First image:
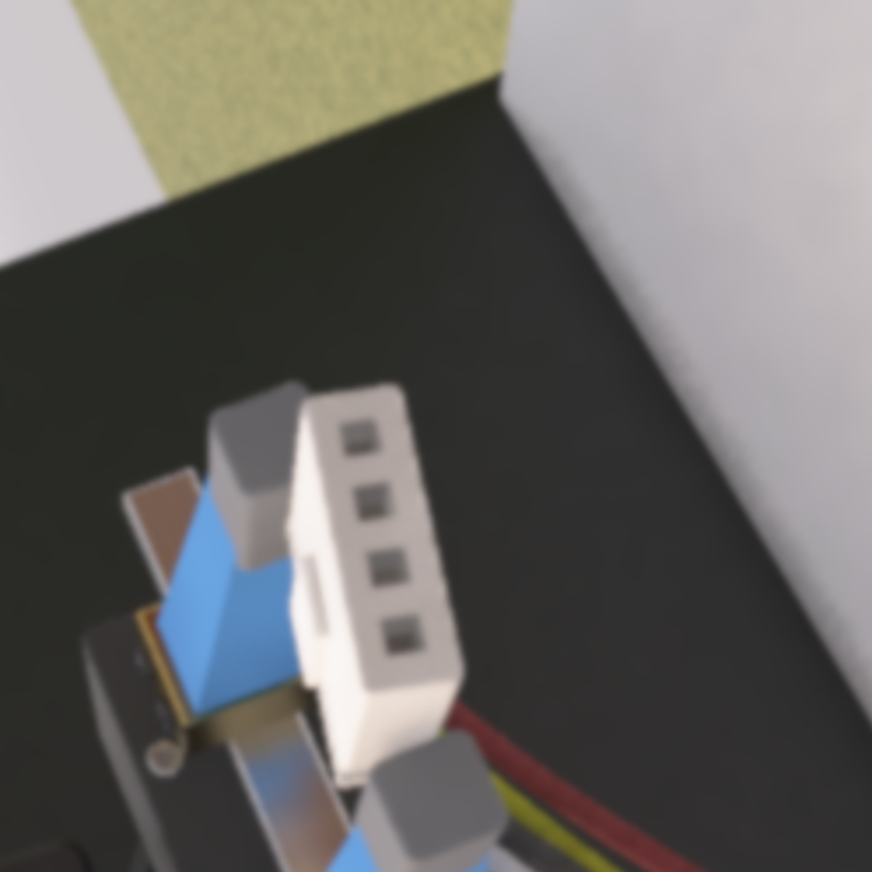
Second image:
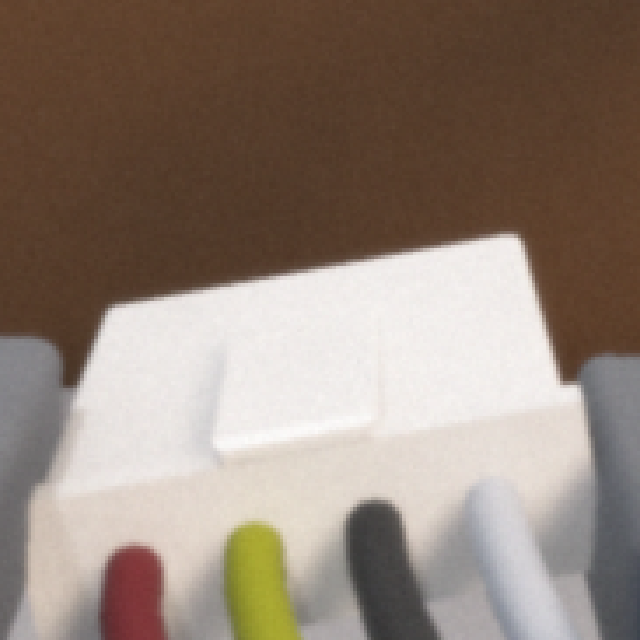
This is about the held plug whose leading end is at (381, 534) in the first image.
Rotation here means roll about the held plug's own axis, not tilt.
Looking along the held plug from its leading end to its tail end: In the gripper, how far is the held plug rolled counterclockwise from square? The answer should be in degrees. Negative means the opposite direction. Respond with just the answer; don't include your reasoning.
-13
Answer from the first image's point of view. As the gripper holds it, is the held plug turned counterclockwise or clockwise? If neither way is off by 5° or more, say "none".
Clockwise
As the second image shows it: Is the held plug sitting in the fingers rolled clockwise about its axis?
No
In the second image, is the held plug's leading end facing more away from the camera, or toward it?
Away
